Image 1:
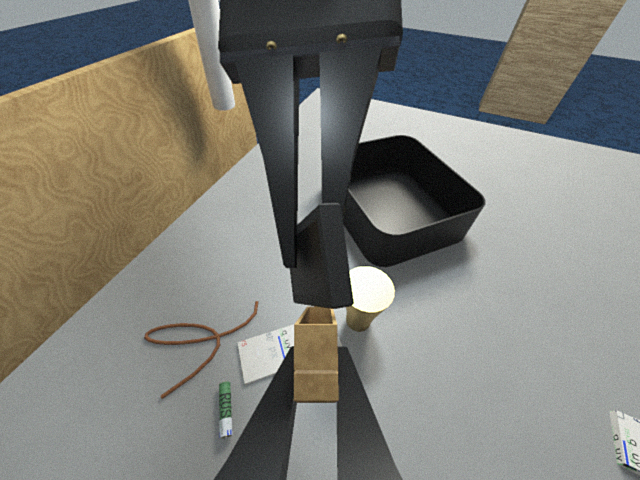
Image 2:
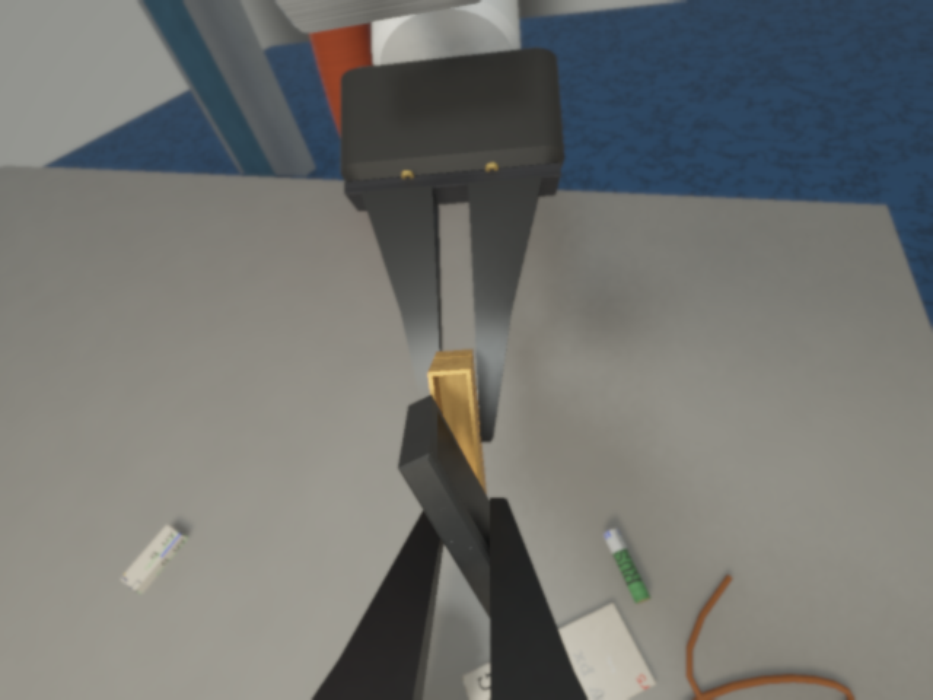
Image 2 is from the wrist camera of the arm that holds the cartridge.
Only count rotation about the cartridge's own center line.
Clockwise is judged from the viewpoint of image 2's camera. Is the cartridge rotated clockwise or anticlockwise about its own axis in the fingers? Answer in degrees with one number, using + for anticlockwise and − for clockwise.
25
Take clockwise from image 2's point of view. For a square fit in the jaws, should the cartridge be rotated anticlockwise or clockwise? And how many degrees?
25 deg clockwise
